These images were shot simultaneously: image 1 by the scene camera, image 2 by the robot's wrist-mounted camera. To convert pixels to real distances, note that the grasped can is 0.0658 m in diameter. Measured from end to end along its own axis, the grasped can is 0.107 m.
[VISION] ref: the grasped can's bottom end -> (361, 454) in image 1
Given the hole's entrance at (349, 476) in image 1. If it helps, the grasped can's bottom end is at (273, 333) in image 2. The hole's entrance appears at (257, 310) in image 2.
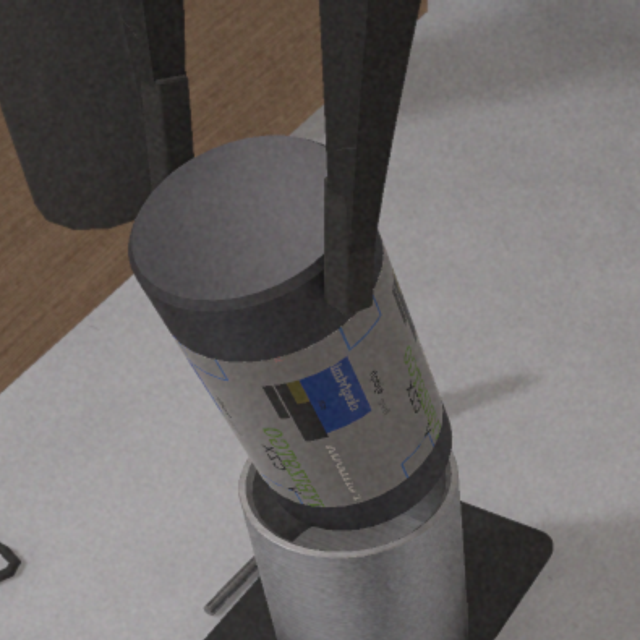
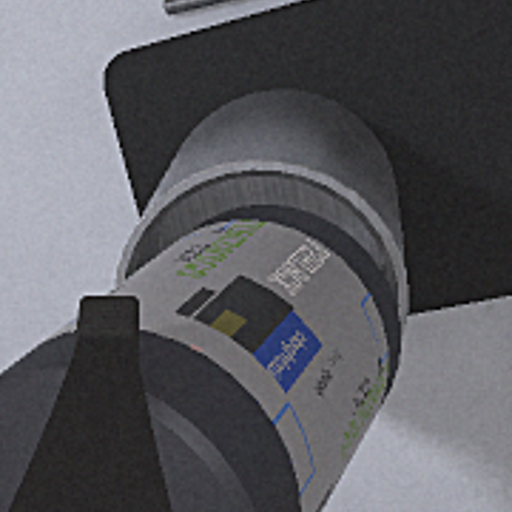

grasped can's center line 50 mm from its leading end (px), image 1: (312, 357)
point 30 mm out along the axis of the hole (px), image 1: (338, 411)
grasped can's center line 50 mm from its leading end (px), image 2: (202, 413)
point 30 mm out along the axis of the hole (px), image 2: (247, 357)
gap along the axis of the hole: 8.8 mm
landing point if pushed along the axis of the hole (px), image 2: (275, 320)
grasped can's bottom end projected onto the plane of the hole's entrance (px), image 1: (364, 473)

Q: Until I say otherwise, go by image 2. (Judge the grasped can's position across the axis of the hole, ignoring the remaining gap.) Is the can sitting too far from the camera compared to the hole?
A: Yes

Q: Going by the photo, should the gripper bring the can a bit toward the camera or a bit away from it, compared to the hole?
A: A bit toward the camera, 1.7 mm.

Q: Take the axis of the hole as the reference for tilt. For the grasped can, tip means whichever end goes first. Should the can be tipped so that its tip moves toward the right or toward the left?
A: Its tip should move toward the left.

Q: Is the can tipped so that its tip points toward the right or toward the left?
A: Its tip points toward the right.
